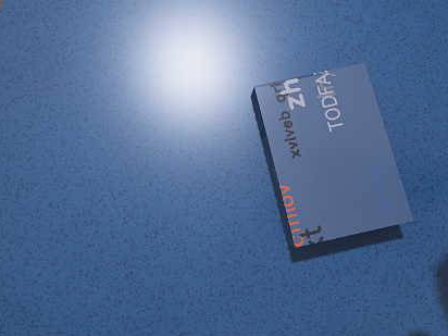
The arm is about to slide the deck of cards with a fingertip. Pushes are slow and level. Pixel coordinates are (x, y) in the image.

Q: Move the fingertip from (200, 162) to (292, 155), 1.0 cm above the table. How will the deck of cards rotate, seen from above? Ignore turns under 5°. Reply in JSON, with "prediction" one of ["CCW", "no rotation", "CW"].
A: {"prediction": "no rotation"}
